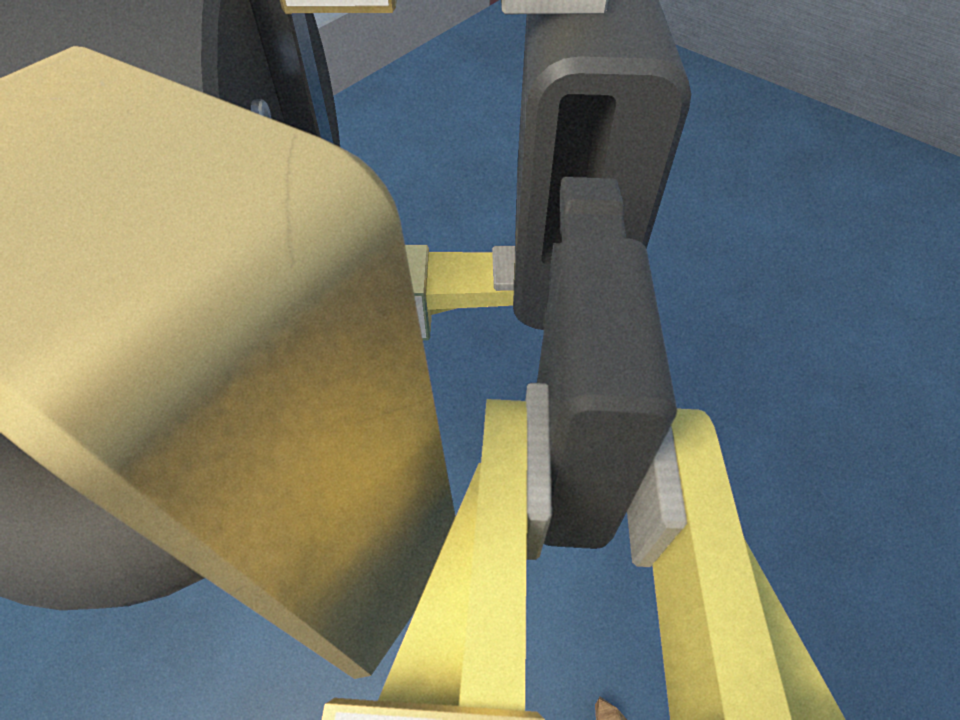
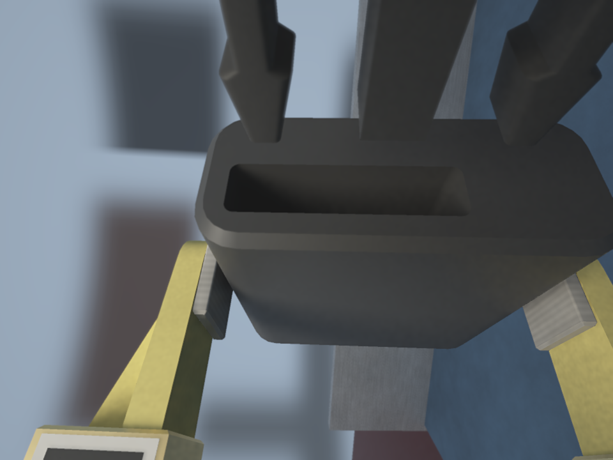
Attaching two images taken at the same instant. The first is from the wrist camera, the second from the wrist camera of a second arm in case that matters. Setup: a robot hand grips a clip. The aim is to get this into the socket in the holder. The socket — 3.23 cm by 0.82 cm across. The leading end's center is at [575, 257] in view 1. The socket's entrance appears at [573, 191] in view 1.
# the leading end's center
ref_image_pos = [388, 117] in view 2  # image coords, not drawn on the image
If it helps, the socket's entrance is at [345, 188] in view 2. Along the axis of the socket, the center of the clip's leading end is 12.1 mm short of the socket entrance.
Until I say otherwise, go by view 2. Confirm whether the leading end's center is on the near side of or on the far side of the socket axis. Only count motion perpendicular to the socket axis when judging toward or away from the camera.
Far side

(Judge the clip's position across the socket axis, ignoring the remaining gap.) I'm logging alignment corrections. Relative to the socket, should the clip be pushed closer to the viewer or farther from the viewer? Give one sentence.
It should be pushed closer to the viewer.

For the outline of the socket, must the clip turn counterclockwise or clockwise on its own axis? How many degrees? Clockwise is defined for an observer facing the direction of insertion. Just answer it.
0 degrees

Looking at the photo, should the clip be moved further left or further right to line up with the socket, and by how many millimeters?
Further left, 3.6 mm

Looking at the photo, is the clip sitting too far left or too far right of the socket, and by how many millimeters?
Too far right, 3.6 mm

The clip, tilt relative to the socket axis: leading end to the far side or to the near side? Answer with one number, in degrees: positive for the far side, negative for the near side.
0

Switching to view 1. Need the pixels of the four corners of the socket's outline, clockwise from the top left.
[560, 93], [618, 95], [584, 266], [540, 264]

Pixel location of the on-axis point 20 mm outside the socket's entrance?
[580, 275]

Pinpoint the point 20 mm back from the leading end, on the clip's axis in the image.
[582, 357]

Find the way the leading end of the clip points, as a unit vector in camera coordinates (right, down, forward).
[0.06, -0.78, 0.62]

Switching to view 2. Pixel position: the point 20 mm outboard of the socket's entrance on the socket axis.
[362, 47]

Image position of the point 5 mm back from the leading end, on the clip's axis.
[398, 75]

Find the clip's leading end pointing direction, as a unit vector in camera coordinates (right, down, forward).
[0.02, 0.50, 0.86]

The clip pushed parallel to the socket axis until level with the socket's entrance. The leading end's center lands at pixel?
[372, 187]

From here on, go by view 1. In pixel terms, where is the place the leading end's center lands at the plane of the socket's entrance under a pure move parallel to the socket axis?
[572, 210]

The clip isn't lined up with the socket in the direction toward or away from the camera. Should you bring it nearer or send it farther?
Nearer

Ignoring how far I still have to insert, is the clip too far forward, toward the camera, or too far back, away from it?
It's too far back.
